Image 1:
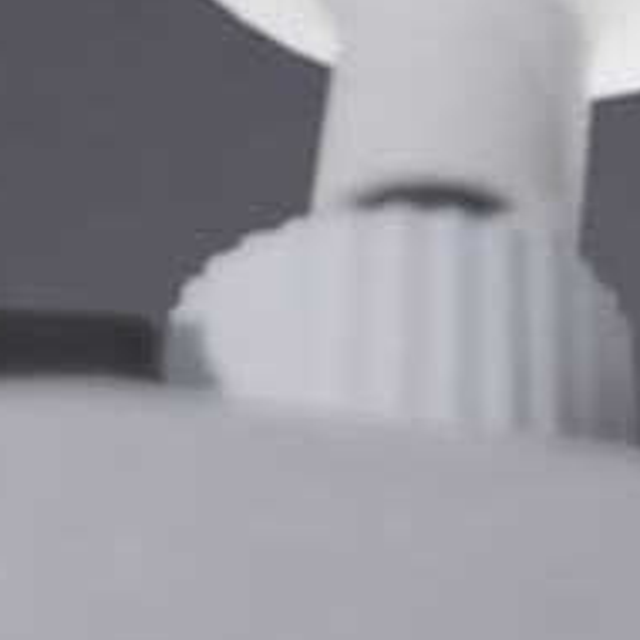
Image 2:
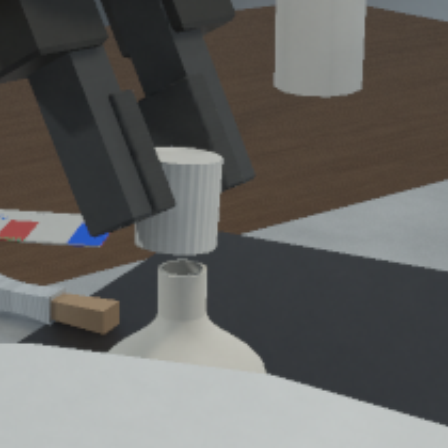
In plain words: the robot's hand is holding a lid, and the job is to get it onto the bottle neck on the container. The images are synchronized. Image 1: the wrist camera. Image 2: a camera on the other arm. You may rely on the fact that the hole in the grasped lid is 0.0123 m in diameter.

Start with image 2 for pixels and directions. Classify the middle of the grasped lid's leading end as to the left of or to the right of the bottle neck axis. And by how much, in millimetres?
1.5 mm left
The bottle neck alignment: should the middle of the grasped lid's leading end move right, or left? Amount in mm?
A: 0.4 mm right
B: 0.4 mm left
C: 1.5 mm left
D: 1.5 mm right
D
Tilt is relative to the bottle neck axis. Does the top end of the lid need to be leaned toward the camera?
Yes
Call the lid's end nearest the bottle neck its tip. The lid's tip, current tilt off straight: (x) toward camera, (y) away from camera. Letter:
x
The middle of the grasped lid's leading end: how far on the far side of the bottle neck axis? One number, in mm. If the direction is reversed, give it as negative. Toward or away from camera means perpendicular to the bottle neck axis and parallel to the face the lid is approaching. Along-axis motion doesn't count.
-0.2
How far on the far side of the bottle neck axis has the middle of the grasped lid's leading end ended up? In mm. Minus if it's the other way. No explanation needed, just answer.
-0.2
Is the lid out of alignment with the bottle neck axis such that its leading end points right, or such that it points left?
left
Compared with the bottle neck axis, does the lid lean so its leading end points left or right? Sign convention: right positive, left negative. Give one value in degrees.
-3
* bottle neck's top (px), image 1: (441, 249)
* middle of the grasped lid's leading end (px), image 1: (400, 348)
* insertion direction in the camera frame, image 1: [0.08, -0.82, 0.57]
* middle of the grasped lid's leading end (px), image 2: (175, 243)
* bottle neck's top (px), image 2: (182, 267)
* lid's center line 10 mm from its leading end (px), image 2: (178, 199)
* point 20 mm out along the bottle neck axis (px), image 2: (182, 181)
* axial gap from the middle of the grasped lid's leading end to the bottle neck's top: 5.8 mm
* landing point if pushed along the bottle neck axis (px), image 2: (175, 267)
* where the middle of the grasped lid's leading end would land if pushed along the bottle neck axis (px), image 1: (415, 230)
